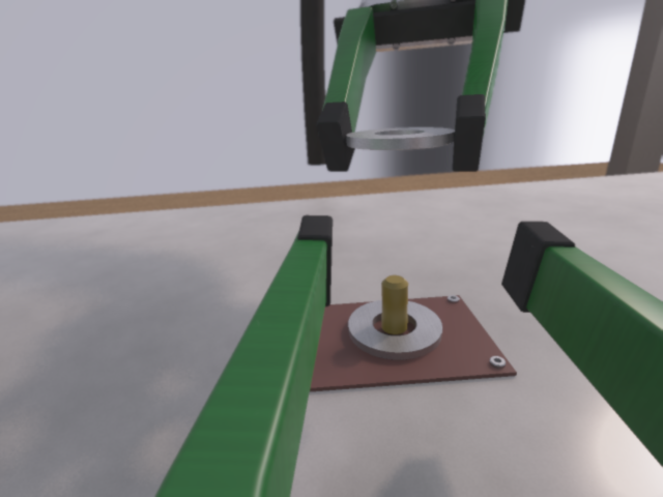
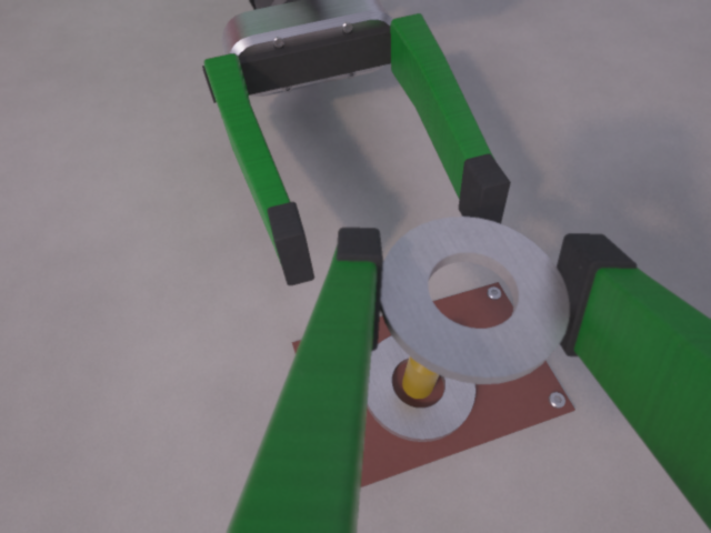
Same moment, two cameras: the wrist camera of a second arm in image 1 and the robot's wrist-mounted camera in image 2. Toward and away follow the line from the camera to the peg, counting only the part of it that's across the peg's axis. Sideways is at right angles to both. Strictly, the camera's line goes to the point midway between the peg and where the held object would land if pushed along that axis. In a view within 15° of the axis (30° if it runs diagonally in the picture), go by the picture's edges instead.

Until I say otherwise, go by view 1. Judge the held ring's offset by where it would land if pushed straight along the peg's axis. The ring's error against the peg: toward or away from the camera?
Away
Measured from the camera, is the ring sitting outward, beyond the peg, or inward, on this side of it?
Outward
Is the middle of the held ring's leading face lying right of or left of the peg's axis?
right
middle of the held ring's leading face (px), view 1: [399, 142]
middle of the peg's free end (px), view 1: [394, 279]
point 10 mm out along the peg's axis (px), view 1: [395, 259]
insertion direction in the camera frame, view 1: [0.05, 0.92, 0.38]
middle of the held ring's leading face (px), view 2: [469, 297]
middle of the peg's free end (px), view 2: [427, 356]
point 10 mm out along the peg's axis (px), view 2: [432, 344]
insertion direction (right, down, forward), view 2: [-0.01, 0.56, 0.83]
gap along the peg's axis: 59 mm
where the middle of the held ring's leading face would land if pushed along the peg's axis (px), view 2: [431, 387]
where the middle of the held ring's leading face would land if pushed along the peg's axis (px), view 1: [397, 268]
